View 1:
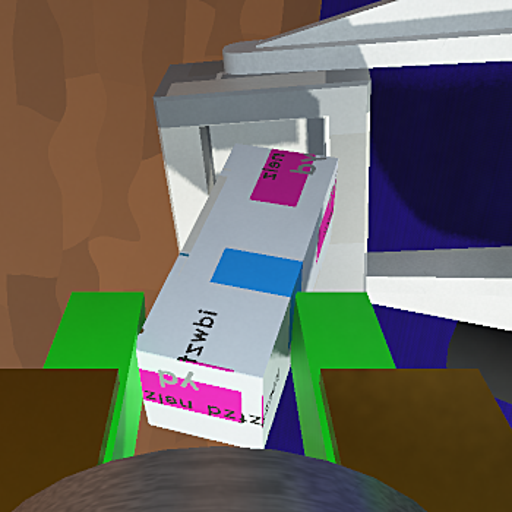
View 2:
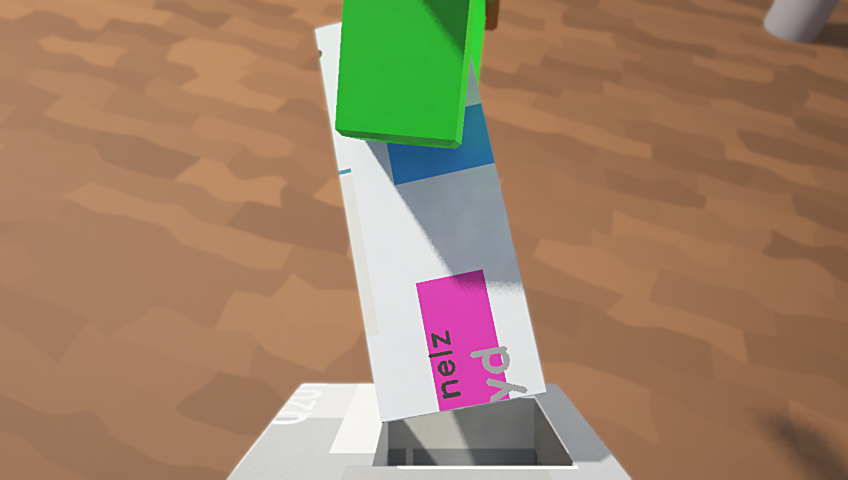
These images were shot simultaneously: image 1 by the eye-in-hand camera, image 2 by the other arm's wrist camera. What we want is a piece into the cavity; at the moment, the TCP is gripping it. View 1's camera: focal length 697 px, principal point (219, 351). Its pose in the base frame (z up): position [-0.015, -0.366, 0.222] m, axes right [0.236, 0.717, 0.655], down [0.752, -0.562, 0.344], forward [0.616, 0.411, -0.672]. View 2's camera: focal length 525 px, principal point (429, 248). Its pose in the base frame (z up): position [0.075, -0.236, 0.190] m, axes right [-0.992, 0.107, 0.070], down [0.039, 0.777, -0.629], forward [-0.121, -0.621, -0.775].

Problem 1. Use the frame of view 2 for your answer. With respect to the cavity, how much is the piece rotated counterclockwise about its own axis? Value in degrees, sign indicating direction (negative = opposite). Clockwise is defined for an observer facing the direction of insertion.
-6
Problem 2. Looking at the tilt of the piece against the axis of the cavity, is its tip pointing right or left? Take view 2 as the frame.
right
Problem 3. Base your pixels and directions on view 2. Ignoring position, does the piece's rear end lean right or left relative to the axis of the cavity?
left
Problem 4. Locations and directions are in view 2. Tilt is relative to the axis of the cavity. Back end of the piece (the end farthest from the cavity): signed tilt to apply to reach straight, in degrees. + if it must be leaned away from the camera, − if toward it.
-13°
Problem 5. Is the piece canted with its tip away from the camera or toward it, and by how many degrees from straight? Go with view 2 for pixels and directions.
Tip toward the camera, 13°
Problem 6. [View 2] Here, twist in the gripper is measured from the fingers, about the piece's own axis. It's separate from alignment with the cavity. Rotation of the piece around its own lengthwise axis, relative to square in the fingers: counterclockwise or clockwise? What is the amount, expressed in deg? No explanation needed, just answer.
3° counterclockwise
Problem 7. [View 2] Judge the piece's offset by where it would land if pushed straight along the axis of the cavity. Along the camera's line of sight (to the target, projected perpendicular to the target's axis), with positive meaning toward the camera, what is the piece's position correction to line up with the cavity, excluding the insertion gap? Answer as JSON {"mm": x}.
{"mm": -5}
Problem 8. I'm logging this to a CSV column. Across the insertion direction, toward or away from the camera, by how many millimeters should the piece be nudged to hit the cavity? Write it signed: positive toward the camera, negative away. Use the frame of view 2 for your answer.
-5
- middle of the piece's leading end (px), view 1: (285, 192)
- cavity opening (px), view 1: (265, 181)
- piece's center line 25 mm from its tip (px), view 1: (255, 266)
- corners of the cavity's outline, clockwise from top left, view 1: (199, 126), (325, 117), (327, 231), (213, 236)
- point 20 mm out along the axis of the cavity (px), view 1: (260, 221)
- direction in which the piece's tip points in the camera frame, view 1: [0.30, -0.75, 0.59]
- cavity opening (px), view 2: (466, 426)
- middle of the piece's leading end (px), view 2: (467, 398)
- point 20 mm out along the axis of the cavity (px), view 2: (467, 307)
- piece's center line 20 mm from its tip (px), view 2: (442, 274)
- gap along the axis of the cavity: 6 mm
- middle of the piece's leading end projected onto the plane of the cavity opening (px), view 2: (467, 438)
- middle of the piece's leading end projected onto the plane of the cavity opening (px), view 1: (285, 180)
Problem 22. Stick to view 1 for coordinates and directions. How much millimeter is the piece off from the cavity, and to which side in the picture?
5 mm to the right
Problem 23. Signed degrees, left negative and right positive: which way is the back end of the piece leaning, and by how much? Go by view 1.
-11°
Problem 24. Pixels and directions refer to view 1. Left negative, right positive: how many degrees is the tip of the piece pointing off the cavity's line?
11°
